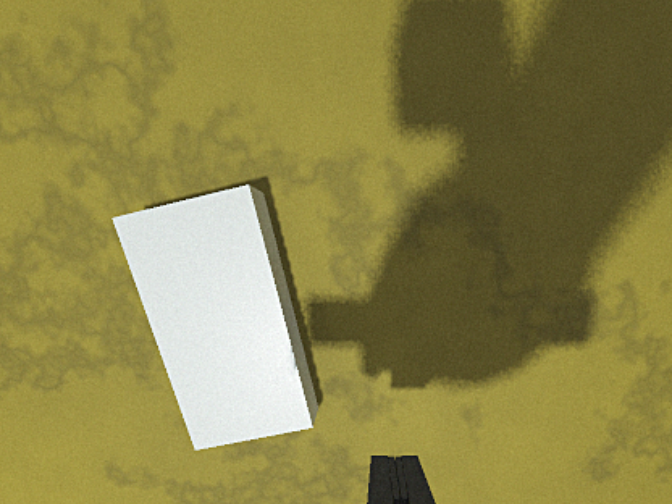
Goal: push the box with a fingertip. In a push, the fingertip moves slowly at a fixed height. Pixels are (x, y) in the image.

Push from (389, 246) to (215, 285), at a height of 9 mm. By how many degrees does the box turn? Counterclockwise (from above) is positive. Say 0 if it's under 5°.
27

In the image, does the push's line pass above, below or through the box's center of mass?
Above it

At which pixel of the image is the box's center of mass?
(228, 325)

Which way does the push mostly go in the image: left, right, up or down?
left
